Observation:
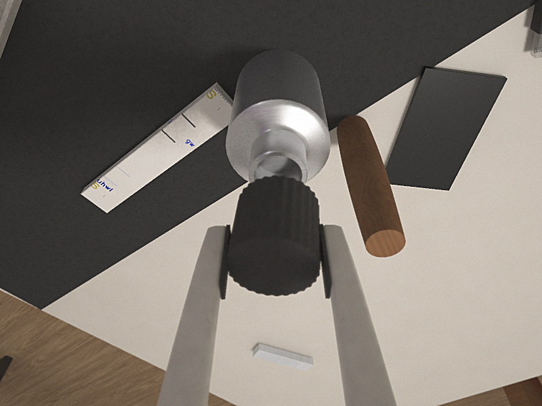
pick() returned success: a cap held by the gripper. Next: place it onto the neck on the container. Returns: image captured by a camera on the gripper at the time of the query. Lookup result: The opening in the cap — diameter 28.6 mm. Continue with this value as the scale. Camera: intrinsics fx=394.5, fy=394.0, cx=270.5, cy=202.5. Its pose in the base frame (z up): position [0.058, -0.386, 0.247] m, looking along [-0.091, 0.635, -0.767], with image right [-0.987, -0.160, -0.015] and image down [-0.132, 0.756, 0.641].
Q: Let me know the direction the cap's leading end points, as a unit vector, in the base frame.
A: [-0.05, -0.05, -1.00]
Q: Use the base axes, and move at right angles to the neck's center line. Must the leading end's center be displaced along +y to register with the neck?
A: Yes
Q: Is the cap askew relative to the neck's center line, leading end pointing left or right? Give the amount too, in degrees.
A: 4 deg right
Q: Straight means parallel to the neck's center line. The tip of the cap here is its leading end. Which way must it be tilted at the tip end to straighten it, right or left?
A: left
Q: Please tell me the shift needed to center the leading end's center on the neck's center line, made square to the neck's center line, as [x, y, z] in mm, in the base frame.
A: [-1.0, 6.7, 0.0]
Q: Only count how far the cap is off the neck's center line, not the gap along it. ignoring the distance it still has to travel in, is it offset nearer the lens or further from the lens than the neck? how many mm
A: nearer the lens, 7 mm
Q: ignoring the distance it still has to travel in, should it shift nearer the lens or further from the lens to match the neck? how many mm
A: further from the lens, 7 mm
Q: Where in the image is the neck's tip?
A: (278, 176)
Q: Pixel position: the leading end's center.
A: (278, 207)
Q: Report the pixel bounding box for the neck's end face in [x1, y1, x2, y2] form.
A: [249, 152, 306, 198]
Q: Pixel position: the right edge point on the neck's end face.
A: (306, 176)
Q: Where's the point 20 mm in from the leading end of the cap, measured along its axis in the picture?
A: (274, 244)
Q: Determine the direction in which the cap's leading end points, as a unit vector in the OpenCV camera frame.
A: [0.08, -0.67, 0.74]
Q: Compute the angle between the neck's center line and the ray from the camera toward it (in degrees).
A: 36
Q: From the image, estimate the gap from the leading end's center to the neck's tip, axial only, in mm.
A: 30
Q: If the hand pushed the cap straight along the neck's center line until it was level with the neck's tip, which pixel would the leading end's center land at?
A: (278, 164)
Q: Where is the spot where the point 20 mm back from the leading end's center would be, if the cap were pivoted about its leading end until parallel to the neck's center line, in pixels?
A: (278, 242)
